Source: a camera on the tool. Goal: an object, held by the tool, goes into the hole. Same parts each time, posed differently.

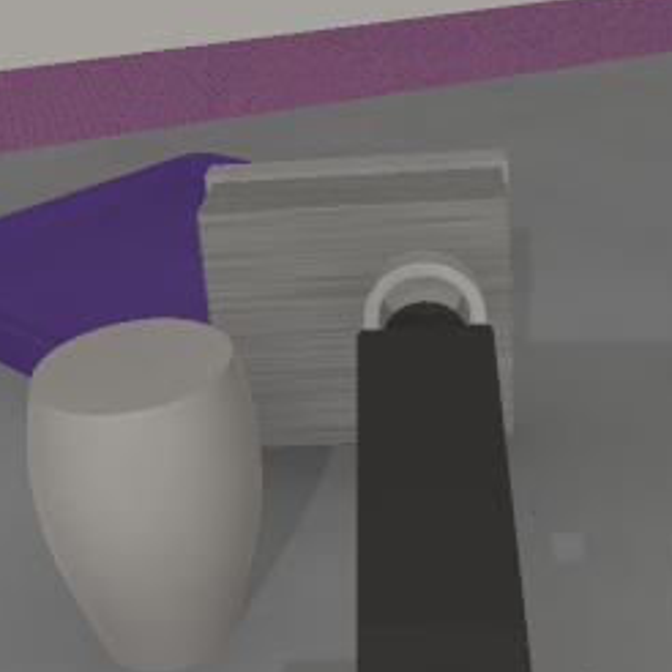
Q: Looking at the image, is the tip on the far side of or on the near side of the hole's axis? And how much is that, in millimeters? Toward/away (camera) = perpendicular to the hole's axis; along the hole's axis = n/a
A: Near side, 2 mm
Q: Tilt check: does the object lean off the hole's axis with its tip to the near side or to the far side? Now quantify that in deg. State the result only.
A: 0°
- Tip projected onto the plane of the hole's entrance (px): [423, 310]

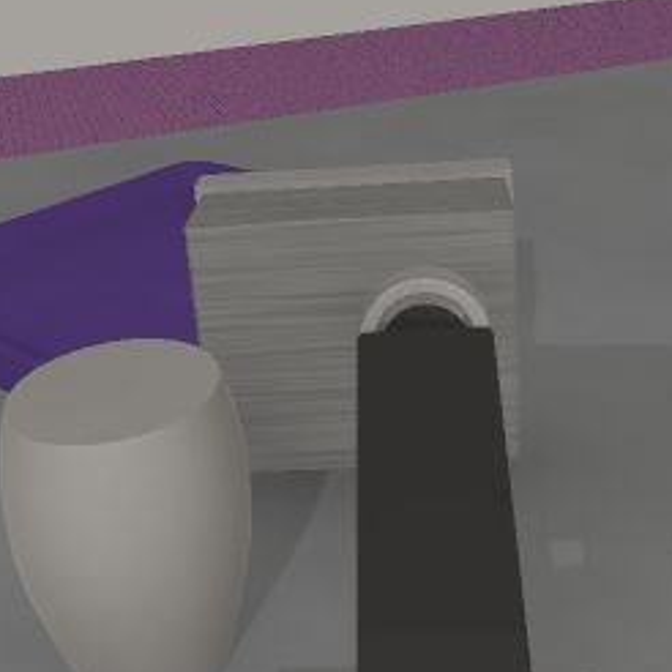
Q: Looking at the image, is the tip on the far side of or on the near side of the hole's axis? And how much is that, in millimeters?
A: 0 mm
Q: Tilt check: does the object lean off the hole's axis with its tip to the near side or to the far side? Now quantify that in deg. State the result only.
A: 0°
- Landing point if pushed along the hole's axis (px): [425, 340]

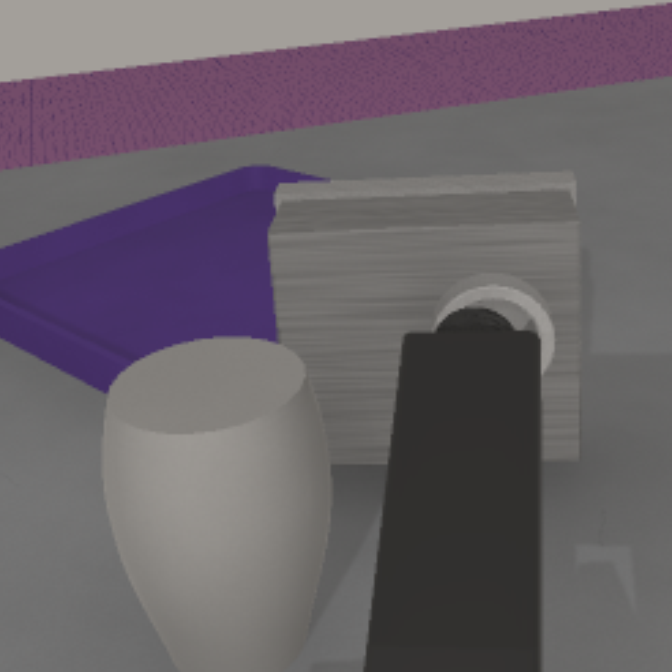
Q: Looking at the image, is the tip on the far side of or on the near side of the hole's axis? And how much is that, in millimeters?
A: Near side, 5 mm
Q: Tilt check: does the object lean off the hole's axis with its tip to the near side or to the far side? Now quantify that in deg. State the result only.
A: 0°
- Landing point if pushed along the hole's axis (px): [474, 318]
